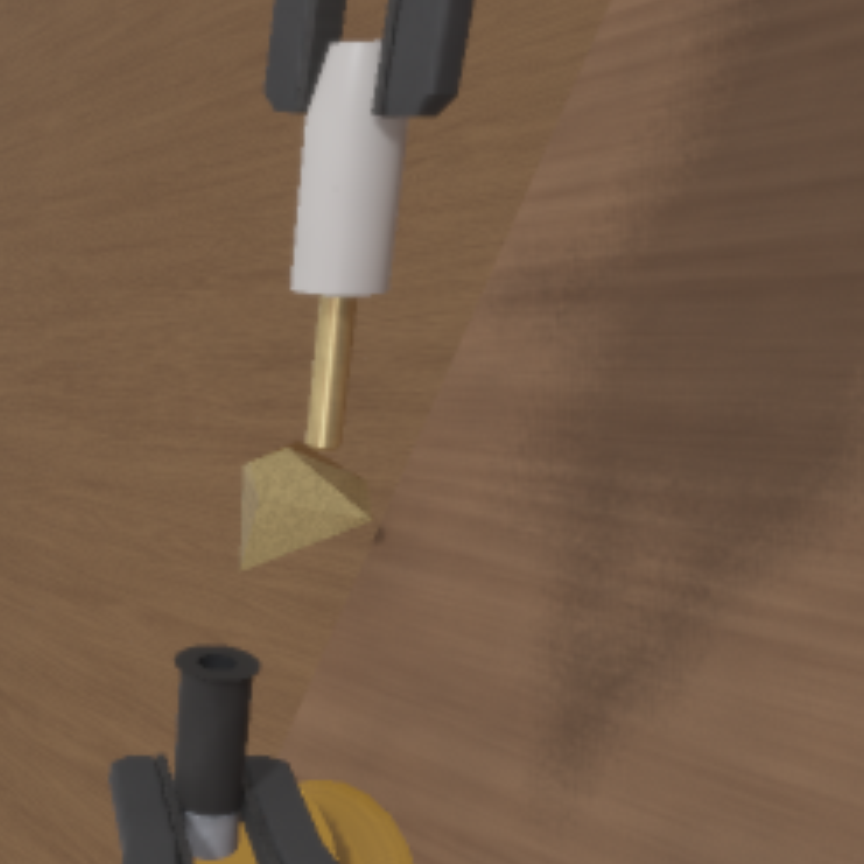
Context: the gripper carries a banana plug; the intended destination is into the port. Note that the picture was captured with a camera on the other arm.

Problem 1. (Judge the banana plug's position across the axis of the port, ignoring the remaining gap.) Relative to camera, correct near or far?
Near
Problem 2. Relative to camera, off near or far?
Far
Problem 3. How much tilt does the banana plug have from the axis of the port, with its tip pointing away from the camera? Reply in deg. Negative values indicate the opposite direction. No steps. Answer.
0.0
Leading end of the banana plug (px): (323, 448)
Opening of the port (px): (217, 662)
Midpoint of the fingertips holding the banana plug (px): (350, 114)
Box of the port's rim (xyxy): [197, 654, 236, 671]
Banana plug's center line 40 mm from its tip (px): (361, 71)
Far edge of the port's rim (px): (218, 654)
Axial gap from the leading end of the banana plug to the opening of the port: 25.4 mm
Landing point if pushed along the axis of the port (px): (302, 647)
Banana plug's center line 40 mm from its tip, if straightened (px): (361, 71)
